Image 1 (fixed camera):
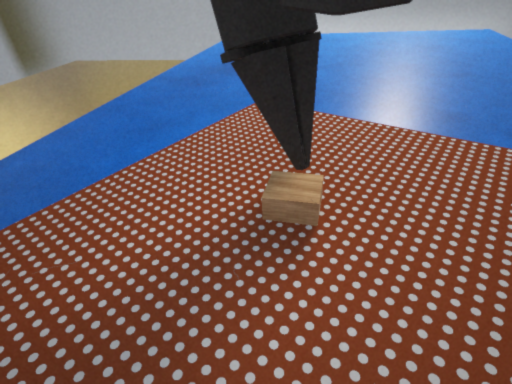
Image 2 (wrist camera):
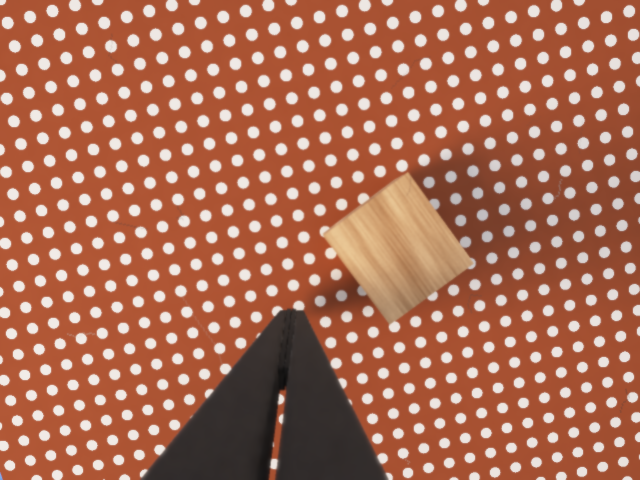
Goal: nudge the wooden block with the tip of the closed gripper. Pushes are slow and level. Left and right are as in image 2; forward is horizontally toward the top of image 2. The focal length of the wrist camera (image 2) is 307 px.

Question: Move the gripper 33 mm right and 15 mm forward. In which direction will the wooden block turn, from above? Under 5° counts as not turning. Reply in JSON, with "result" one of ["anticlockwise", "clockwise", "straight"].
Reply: {"result": "anticlockwise"}

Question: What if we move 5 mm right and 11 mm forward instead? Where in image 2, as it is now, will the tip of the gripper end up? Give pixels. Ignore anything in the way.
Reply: (306, 289)

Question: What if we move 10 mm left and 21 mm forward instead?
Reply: (265, 262)

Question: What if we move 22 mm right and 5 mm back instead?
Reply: (351, 330)

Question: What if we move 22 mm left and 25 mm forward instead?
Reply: (232, 252)
